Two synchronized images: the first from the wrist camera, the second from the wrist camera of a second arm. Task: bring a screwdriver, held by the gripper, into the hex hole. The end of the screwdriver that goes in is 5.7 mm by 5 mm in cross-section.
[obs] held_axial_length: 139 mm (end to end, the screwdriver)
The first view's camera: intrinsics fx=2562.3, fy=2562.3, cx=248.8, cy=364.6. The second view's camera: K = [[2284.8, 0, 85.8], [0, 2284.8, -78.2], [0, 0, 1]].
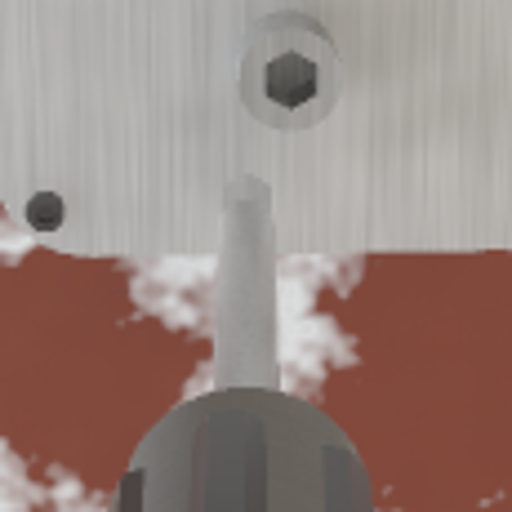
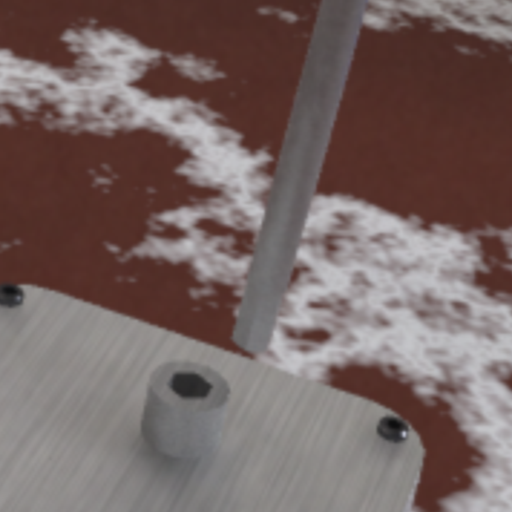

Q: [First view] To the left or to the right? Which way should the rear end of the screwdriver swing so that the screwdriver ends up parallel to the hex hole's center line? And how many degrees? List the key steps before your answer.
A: Tip at x=246, y=197
50 mm back along its center line: x=246, y=366
If it were straight, that would be at x=274, y=366
The difference has a component of 27.8 px to the left
At about 11.51 px/mm, that's 27.8 / 11.51 = 2.4 mm
Its rear end leans asin(2.4 / 50) = 3° that way, so its tip points to the right
So: Right, 3°

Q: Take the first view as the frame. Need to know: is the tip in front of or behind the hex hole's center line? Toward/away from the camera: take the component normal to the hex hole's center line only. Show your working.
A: The first view: tip at x=246, y=197, hex hole at x=290, y=80
The second view: tip at x=250, y=342, hex hole at x=189, y=385
Let g be the gap along the axis, d the offset away from the first view's camera, and s the offset to the right in the first view
s ≈ -7.0 mm
In the first view it looks 10.7 mm out along the axis: 0.26 g + 0.96 d + 0.05 s = 10.7
In the second view it looks 7.6 mm out along the axis: 0.81 g + 0.58 d + 0.01 s = 7.6
Solving: g = 1.5 mm, d = 11.1 mm
So: Behind

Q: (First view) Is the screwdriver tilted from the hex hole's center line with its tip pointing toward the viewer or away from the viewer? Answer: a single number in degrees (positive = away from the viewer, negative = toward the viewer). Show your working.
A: If it were straight, the screwdriver would be seen about 17° from end-on
It's seen about 17° from end-on
Its rear end leans 17 - 17 = 0°
So: 0
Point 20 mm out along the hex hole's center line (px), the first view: x=304, y=132
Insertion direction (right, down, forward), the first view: [-0.05, -0.36, 0.93]
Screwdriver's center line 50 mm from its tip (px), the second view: x=336, y=32
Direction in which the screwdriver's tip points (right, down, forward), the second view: [-0.19, 0.88, 0.43]
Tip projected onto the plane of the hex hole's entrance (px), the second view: x=248, y=350
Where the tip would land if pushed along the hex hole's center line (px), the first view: x=246, y=193

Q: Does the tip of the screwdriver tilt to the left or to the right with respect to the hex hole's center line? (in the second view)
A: Left
